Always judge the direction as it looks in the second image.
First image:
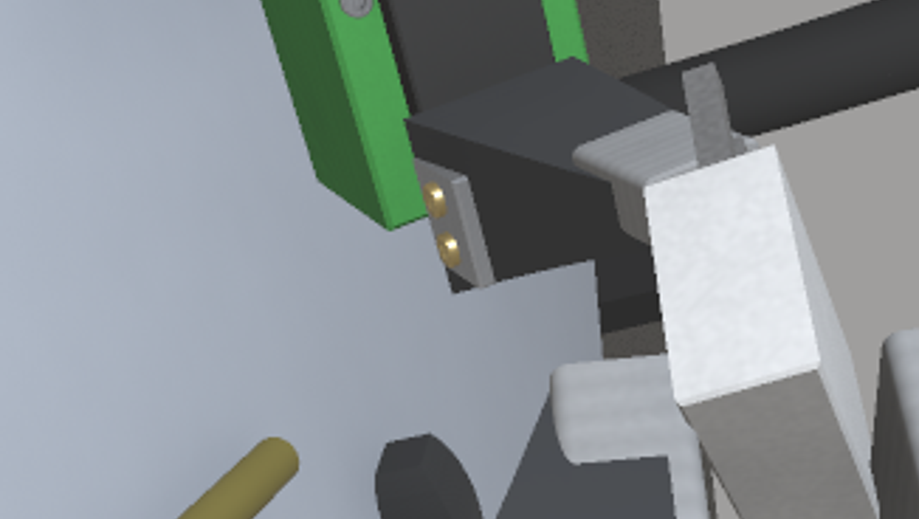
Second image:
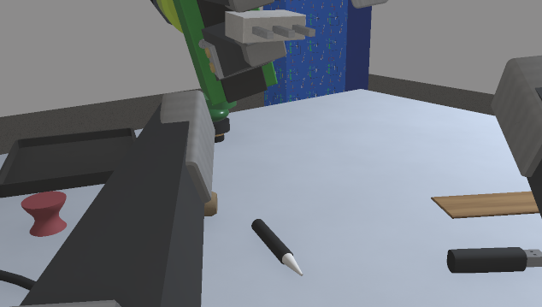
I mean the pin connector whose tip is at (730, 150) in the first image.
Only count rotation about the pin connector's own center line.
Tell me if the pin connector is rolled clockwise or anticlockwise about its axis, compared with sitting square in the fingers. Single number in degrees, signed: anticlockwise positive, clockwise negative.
-15.7
